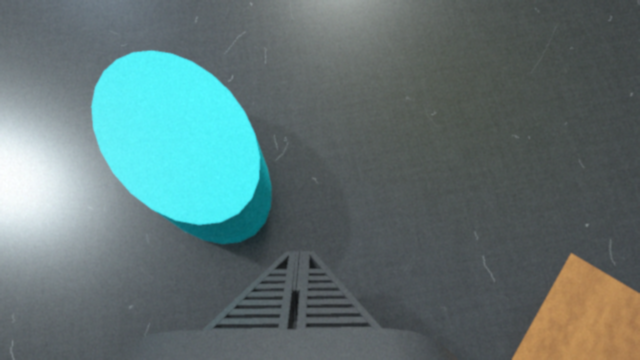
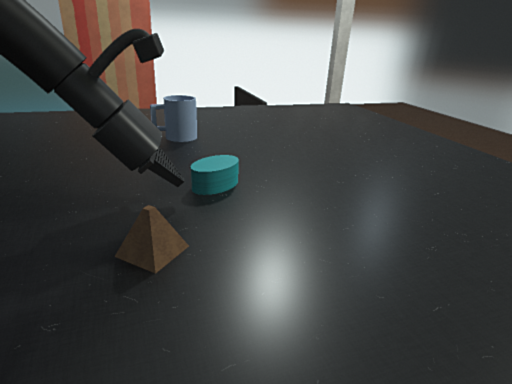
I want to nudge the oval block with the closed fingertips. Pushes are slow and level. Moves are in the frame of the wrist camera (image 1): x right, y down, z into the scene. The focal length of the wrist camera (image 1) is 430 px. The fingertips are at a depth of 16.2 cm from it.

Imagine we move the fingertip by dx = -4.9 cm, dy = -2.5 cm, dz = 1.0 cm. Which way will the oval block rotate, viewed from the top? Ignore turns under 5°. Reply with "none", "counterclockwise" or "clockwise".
clockwise

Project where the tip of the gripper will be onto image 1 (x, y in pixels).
(179, 198)

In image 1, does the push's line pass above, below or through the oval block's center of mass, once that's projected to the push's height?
Below it

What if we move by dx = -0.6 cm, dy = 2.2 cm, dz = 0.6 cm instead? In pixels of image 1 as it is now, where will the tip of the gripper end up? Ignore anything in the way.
(285, 320)

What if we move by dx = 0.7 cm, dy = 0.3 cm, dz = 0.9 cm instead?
(318, 270)

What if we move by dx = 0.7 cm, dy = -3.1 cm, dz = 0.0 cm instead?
(319, 184)
